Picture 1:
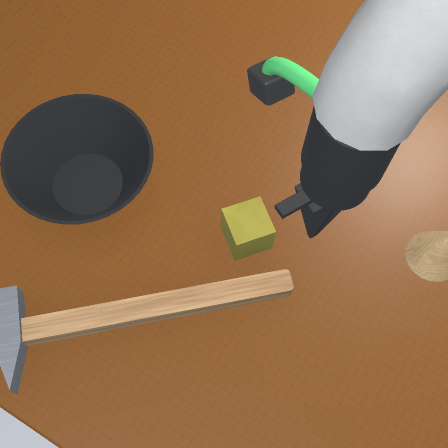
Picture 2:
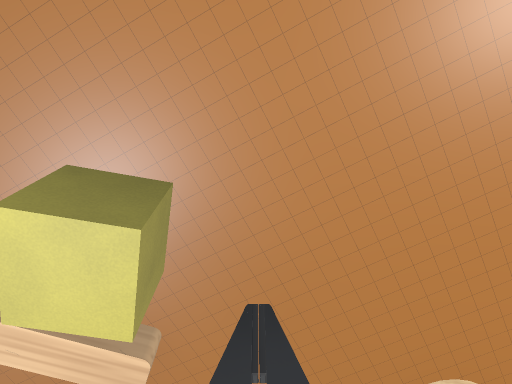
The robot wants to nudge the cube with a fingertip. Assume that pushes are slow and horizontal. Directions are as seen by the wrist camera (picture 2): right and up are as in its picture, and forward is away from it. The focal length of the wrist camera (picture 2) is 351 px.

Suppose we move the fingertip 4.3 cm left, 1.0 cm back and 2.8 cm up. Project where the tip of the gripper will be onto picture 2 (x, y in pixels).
(139, 241)

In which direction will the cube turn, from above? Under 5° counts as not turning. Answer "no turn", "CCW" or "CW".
no turn

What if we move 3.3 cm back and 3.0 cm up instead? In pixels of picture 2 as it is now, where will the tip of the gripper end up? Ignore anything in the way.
(259, 245)

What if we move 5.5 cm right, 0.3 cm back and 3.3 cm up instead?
(401, 225)

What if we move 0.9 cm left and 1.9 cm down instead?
(234, 356)
